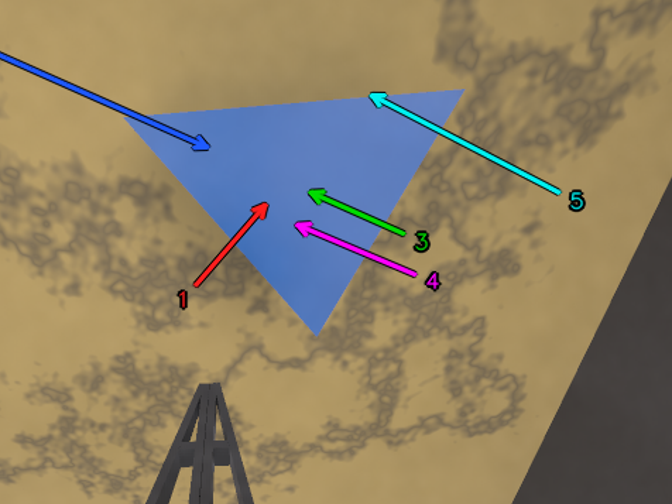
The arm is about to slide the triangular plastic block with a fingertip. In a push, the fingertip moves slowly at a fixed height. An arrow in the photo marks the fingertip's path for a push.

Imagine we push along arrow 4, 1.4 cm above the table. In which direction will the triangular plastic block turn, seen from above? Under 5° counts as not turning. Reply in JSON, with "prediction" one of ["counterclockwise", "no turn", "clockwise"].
{"prediction": "clockwise"}
